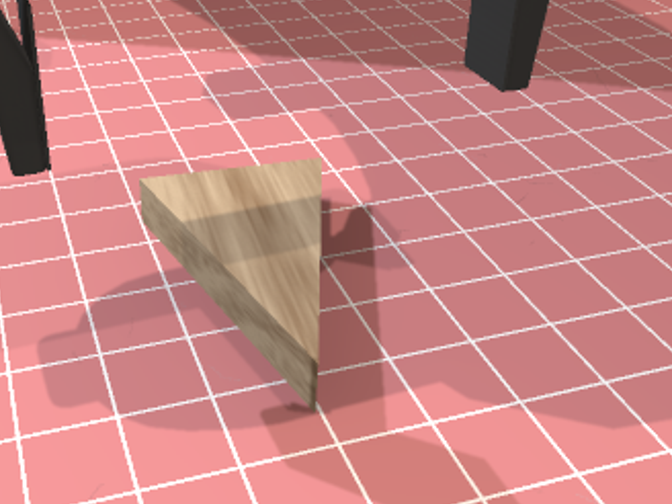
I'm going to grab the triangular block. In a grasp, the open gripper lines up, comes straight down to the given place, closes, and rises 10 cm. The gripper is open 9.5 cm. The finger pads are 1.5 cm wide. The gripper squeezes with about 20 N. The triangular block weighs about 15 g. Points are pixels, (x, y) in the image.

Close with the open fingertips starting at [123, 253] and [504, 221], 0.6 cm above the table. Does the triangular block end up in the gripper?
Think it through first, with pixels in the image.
Way in: clear.
The fingers overlap it by 0.7 cm from their tips.
Width at the pads: 3.8 cm
Once gripped, the pads press on it about 15° from head-on.
Weight: about 15 g
Center of mass: [255, 243], 0.1 cm horizontally from the middle of where it's gripped
The pads can hold that.
Answer: Yes
